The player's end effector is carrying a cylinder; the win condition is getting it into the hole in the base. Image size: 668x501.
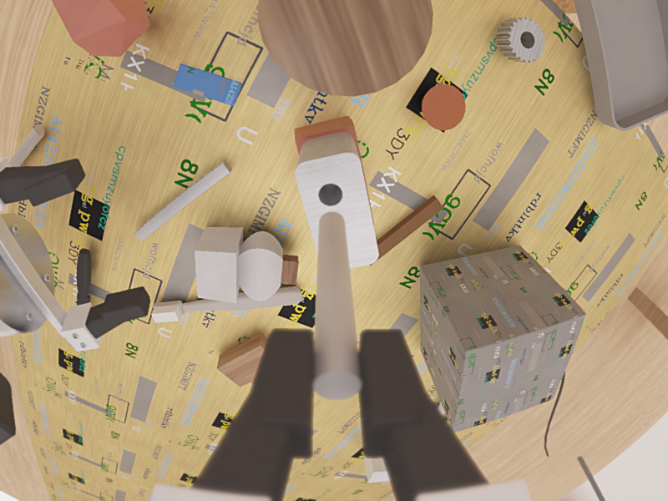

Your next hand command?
It's lined up and straight, so guide it straight in.
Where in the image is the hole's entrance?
x=330, y=194
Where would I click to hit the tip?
x=331, y=223
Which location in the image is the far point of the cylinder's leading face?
x=332, y=235
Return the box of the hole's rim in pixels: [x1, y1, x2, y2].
[318, 183, 342, 206]
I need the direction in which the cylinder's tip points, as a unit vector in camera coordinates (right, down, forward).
[-0.02, -0.51, 0.86]
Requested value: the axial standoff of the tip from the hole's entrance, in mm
29.0 mm
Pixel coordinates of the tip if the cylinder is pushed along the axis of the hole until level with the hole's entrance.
x=331, y=194
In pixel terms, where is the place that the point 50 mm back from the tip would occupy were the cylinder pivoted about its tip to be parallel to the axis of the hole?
x=334, y=311
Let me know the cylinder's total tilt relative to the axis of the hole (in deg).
0°
